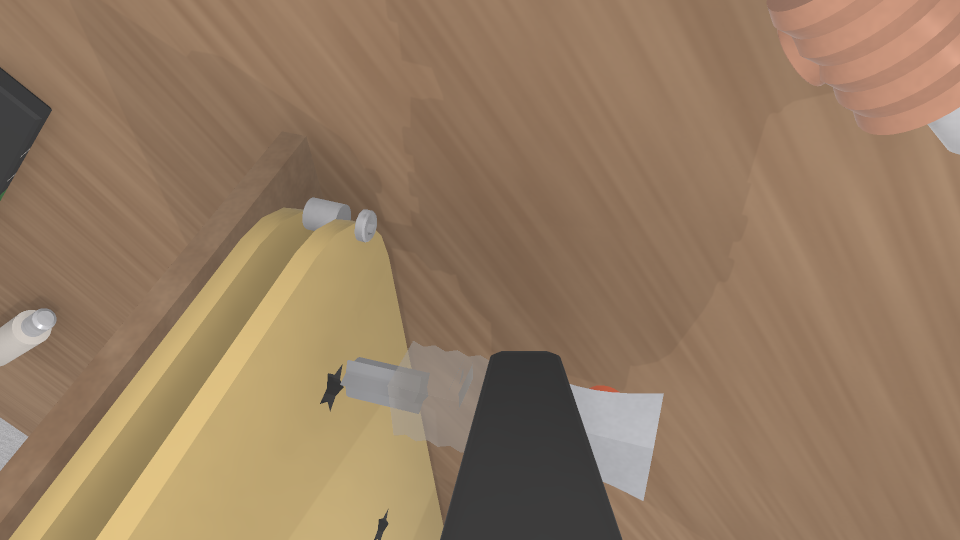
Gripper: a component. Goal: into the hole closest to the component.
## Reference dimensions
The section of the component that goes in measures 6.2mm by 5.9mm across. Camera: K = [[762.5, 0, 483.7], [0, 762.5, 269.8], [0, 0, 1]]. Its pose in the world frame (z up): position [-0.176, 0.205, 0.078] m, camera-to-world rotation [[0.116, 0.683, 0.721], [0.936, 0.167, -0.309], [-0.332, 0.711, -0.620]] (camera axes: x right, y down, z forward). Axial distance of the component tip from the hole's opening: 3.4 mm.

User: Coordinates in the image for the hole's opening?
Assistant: (333, 388)

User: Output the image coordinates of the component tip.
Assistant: (349, 375)

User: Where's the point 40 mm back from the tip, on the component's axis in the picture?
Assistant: (616, 438)

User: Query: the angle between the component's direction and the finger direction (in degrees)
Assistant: 73°

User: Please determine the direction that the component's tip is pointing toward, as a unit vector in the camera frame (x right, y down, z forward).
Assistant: [-0.95, -0.18, 0.25]

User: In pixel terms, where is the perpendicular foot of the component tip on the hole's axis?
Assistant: (353, 393)

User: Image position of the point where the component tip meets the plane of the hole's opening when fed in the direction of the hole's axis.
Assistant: (329, 369)

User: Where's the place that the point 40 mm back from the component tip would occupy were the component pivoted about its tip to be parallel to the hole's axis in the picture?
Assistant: (613, 449)

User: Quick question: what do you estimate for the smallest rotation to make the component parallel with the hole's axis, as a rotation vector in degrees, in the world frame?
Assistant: [2, 0, -1]

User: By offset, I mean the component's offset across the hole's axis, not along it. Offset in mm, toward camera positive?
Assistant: 3 mm

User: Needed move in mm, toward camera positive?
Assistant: -3 mm

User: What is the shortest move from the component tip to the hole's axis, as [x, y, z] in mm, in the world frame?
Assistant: [4.2, -0.3, 0.6]

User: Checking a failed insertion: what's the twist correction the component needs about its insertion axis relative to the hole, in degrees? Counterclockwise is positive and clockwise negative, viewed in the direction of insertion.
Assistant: 11°

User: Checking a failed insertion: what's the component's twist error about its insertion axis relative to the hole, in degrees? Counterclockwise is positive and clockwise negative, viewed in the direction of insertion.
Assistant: -11°

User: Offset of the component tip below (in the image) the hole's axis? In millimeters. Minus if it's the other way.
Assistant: -3

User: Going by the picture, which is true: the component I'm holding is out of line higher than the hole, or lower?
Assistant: higher

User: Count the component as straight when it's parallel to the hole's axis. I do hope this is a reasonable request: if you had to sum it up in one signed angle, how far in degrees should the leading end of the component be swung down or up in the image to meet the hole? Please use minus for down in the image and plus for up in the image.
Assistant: +2°

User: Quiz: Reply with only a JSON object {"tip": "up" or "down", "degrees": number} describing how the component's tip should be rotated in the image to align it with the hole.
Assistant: {"tip": "up", "degrees": 2}

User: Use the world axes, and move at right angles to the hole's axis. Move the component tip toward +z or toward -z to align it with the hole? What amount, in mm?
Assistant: +z, 1 mm

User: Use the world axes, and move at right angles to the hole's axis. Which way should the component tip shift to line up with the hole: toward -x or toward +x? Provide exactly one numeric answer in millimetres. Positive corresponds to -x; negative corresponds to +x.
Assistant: -4
